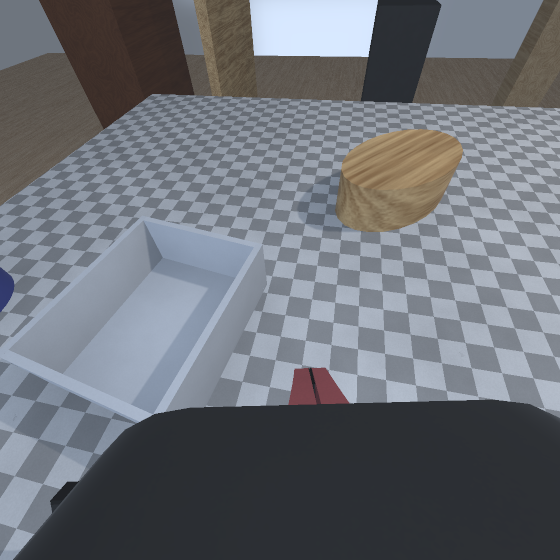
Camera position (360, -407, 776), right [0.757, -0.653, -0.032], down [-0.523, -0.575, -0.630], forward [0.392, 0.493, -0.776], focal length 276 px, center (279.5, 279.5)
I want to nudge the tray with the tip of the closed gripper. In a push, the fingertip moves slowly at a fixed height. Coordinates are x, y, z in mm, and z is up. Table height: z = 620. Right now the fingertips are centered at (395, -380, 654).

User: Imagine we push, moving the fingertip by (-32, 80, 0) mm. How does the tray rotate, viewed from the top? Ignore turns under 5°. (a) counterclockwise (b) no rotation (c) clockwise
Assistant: b

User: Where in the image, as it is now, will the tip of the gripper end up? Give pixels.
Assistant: (162, 305)

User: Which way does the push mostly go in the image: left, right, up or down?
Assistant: left

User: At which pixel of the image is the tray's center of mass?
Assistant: (163, 316)
